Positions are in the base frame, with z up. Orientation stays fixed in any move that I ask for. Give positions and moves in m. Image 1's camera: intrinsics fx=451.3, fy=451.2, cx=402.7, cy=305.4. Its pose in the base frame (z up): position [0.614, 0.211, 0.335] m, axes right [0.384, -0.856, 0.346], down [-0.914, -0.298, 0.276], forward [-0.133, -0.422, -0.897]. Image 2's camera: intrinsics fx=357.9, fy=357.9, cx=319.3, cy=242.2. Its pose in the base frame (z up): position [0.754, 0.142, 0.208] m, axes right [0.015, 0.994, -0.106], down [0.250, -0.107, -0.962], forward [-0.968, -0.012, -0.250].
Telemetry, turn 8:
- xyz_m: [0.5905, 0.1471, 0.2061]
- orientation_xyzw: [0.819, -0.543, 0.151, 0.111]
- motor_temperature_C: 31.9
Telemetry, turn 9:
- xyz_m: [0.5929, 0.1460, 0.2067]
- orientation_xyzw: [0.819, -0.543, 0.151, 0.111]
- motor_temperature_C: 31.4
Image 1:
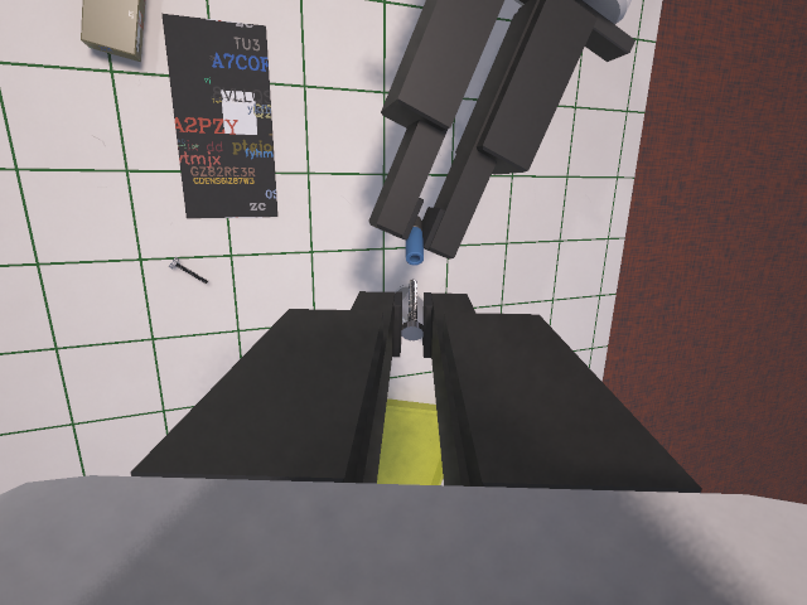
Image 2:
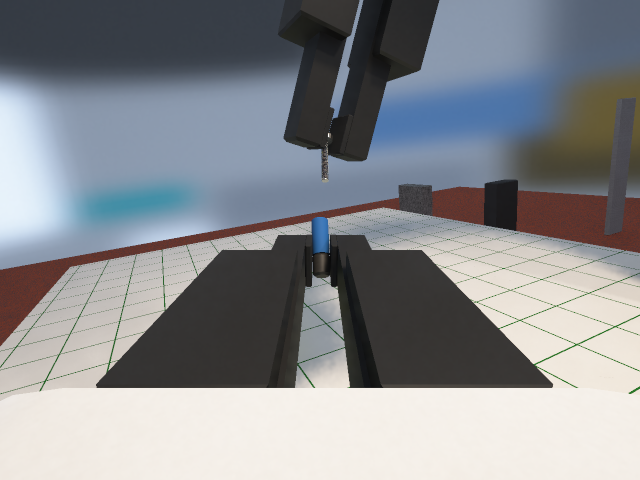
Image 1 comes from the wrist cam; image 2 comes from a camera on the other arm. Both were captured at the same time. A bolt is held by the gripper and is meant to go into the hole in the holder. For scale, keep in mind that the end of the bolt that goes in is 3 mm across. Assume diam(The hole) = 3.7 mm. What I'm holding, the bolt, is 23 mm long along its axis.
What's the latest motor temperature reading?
31.4 C

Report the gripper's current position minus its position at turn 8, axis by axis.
[0.0024, -0.0011, 0.0006]
